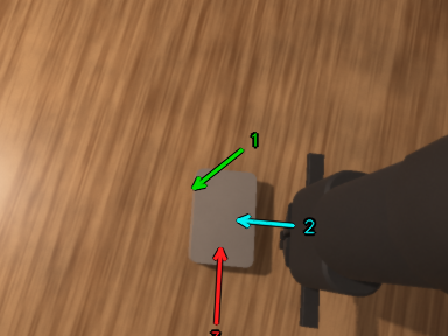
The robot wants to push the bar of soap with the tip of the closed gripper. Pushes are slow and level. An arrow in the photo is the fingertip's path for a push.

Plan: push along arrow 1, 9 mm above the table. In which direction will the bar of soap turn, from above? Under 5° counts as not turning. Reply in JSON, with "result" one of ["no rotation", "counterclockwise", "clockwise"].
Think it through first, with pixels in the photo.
The push goes from (241, 150) to (194, 187).
In the photo, it goes mostly left.
The center of mass is at (221, 218).
The push's line passes above the center of mass.
Pushing left, above the center of mass, turns it counterclockwise.
Answer: {"result": "counterclockwise"}
